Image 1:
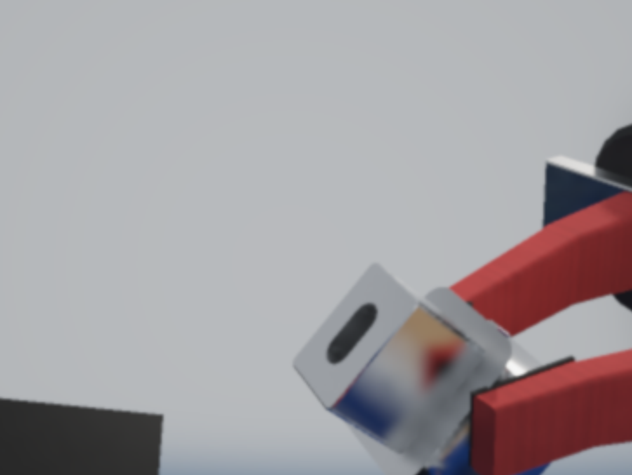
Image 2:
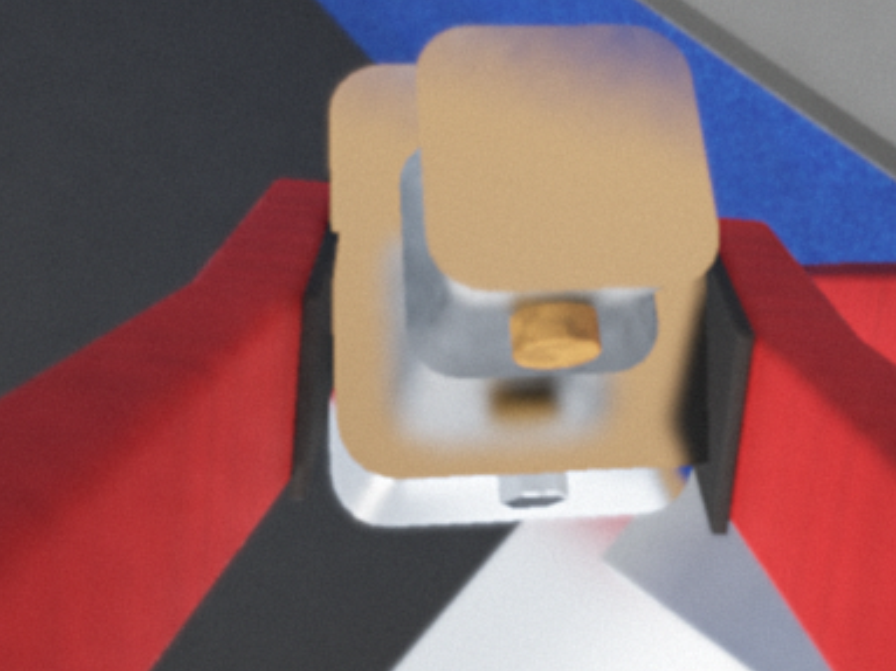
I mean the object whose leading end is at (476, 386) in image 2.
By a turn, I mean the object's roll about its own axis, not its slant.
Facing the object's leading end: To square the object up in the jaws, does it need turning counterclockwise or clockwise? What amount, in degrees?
Counterclockwise, 8°
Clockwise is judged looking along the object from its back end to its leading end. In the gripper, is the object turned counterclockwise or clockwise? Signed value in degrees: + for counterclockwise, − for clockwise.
+8
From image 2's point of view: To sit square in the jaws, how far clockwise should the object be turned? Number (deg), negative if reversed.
+8
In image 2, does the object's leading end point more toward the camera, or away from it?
Away
